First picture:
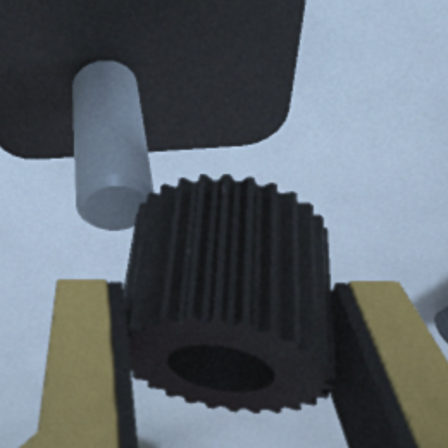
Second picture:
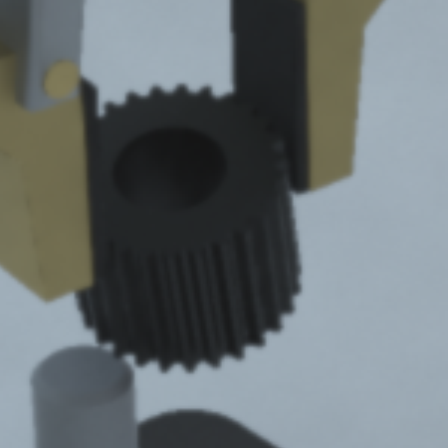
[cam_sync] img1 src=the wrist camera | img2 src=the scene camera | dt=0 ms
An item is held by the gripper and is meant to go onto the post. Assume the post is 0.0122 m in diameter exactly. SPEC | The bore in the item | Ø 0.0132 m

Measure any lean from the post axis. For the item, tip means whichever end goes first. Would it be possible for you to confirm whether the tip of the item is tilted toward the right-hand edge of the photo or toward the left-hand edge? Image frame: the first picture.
It is tilted toward the right-hand edge.
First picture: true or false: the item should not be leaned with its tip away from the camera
false
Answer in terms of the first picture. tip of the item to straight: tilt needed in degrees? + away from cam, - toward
+7°
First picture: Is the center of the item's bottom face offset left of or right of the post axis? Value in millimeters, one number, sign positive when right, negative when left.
15.7
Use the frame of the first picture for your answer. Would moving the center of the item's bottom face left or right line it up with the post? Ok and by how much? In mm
15.7 mm left
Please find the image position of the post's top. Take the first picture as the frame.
x=116, y=208
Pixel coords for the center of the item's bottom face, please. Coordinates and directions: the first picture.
x=228, y=231
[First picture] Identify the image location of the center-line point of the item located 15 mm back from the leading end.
x=222, y=327
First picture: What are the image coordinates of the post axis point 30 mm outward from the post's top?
x=133, y=396
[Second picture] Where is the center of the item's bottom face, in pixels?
x=189, y=285
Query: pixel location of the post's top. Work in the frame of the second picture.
x=81, y=369
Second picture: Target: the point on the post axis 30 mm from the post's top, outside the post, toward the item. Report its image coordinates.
x=69, y=152
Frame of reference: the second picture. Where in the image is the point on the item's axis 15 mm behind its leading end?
x=175, y=201
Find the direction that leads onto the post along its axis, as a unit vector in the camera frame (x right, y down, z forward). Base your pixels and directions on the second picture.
[-0.01, 0.80, 0.59]
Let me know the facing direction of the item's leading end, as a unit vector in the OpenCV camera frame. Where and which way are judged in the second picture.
[0.06, 0.61, 0.79]
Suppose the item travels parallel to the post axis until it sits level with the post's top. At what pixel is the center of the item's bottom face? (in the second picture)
x=190, y=319
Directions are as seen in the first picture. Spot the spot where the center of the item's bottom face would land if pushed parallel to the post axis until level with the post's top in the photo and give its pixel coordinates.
x=221, y=207
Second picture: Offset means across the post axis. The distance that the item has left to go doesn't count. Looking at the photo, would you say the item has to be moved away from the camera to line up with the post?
No
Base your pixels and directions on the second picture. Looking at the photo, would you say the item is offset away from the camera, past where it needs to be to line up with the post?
Yes
